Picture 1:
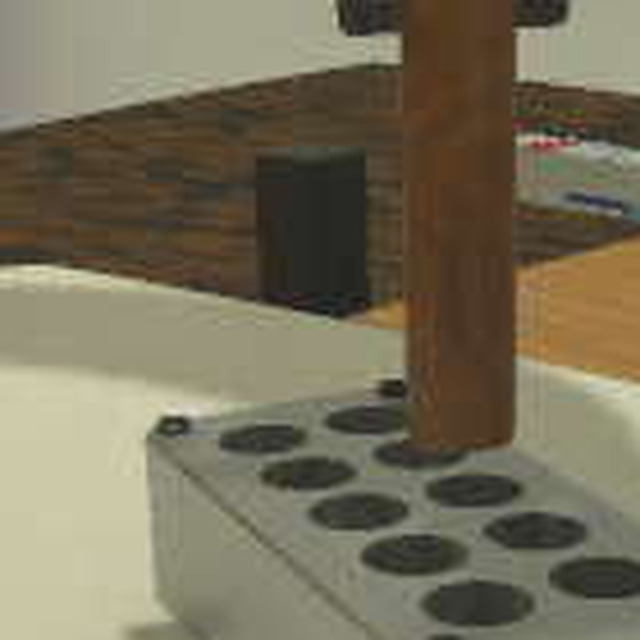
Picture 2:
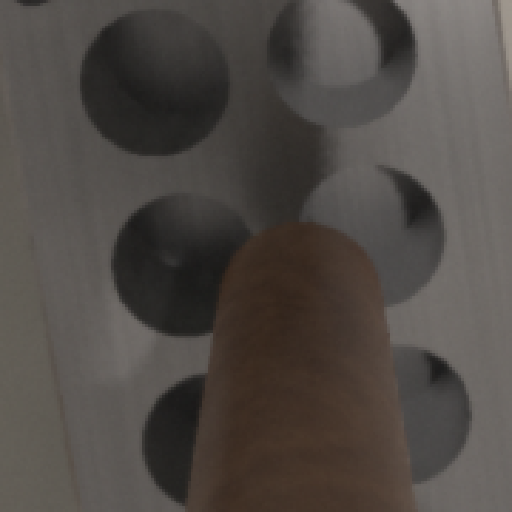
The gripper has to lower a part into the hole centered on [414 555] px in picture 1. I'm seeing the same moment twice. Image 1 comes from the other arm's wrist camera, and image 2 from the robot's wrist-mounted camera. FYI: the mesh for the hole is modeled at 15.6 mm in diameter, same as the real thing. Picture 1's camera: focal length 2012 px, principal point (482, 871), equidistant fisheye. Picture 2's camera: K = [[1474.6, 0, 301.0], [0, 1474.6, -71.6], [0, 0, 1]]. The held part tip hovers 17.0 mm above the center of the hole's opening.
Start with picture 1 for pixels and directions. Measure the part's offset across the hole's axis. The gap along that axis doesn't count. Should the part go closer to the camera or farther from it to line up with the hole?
Closer

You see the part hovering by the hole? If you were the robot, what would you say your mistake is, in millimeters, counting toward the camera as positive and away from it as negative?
-3 mm

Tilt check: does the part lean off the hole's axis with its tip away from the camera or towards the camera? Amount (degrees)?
0.0 degrees

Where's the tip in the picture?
(461, 435)

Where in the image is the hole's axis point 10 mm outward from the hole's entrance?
(413, 489)

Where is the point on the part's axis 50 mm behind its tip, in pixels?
(458, 84)

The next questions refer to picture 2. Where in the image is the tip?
(301, 300)

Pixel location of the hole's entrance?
(370, 237)

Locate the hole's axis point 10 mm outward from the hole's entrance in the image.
(375, 268)

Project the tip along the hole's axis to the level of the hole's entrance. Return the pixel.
(301, 244)

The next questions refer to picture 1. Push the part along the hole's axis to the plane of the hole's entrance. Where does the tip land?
(462, 546)
